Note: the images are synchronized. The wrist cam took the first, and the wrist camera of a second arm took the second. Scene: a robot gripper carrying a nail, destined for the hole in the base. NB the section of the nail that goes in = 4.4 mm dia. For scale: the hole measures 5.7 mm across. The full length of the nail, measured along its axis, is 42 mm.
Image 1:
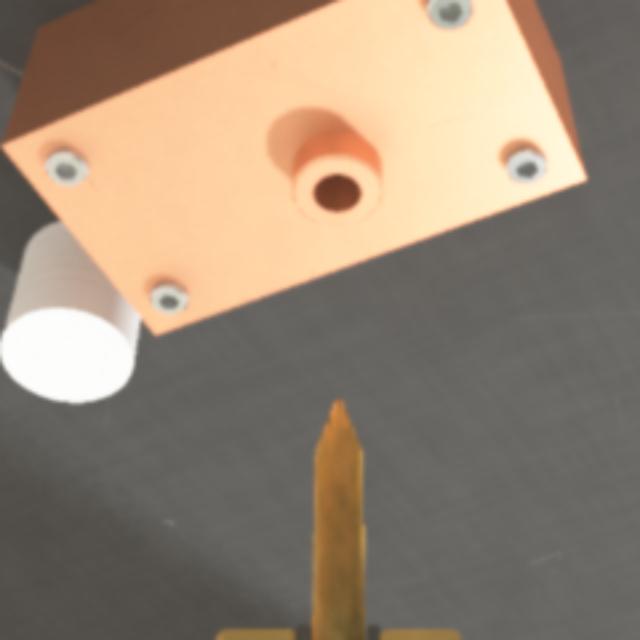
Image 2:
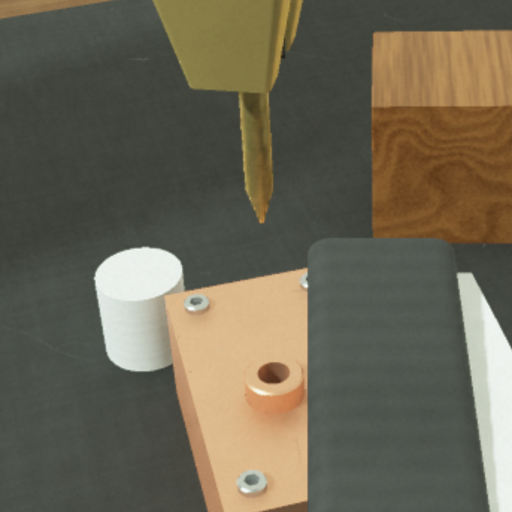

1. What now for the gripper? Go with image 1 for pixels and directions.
It's lined up and straight, so slide it straight in.
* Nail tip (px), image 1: (338,401)
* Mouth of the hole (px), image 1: (337,193)
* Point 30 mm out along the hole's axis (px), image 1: (337,384)
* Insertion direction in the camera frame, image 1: [0.00, -0.68, 0.73]
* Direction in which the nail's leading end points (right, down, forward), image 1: [0.00, -0.68, 0.73]
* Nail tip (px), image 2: (261,222)
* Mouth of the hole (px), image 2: (273,373)
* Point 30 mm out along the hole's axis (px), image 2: (263,232)
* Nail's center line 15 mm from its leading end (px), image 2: (256,141)
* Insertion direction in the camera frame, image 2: [0.04, 0.83, 0.56]
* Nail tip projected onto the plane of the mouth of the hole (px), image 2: (272,373)
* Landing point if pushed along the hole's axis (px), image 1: (338,194)
